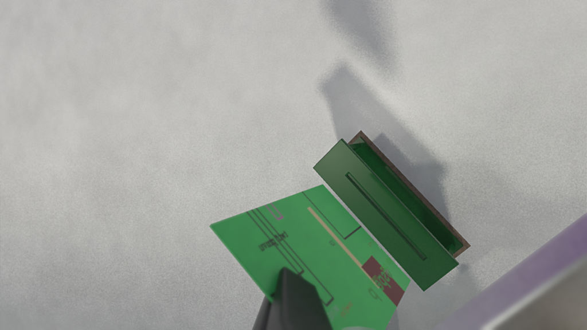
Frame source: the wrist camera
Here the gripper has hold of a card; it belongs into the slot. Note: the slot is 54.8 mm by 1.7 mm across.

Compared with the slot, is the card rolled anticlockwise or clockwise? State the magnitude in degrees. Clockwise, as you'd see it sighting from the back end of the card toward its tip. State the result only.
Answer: 1° anticlockwise
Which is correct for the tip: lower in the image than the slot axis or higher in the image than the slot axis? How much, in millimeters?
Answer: 0.6 mm lower
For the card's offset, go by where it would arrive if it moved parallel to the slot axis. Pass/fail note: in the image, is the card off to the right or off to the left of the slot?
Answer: Off to the left
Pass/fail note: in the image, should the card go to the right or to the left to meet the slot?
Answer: To the right
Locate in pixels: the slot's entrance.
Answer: [385, 215]
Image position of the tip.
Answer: [364, 231]
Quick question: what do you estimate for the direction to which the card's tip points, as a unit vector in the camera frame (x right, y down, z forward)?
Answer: [0.40, -0.09, 0.91]
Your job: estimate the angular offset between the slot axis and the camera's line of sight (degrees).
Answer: 17
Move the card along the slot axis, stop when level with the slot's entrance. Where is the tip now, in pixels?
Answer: [382, 216]
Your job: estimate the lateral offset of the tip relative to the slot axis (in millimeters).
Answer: 1.3
